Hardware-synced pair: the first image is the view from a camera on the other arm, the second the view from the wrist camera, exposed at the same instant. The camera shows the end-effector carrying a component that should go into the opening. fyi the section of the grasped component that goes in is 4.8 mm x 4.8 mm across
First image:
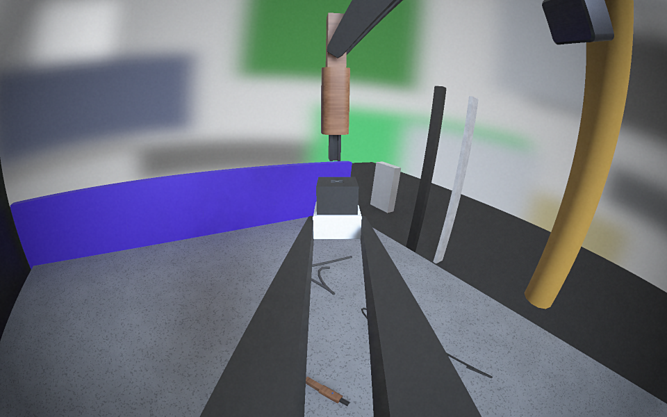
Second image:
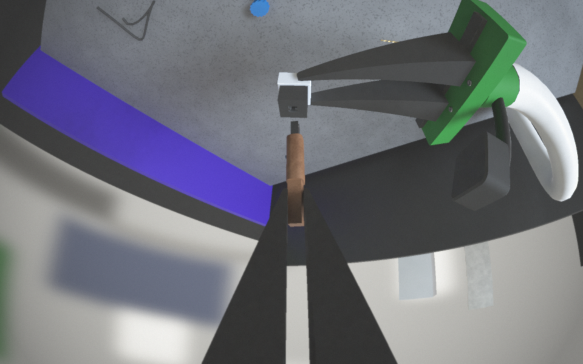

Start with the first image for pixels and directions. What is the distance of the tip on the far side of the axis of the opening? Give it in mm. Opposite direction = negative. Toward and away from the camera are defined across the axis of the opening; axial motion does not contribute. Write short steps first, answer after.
The first image: tip at (334, 159), opening at (337, 181)
The second image: tip at (295, 123), opening at (292, 109)
Let g be the gap along the axis, d the offset away from the first image's camera, and s the offset to the right in the first image
s ≈ -1.2 mm
In the first image it looks 9.4 mm out along the axis: 0.97 g + 0.24 d = 9.4
In the second image it looks 2.2 mm across the axis (right is positive): -0.99 d - 0.11 s = 2.2
Solving: g = 10.2 mm, d = -2.1 mm
So: -2.1
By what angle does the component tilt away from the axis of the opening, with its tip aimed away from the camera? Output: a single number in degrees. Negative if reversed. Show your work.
If it were straight, the component would be seen about 80° from end-on
It's seen about 76° from end-on
Its tail end leans 80 - 76 = 4° closer to the camera, so its tip points farther from the camera
So: 4
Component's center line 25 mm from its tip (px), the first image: (335, 102)
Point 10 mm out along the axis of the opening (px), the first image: (337, 159)
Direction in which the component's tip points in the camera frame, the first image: [-0.01, 0.91, 0.42]
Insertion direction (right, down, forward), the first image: [0.00, 0.94, 0.34]
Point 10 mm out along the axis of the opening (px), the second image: (291, 121)
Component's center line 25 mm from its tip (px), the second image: (295, 158)
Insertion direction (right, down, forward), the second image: [0.08, -0.93, 0.36]
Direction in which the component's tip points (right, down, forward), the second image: [0.00, -0.92, 0.38]
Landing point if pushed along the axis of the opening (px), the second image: (296, 110)
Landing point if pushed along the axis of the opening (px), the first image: (334, 182)
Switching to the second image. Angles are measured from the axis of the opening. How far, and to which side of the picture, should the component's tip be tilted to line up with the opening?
5° to the right
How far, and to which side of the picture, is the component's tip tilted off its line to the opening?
5° to the left
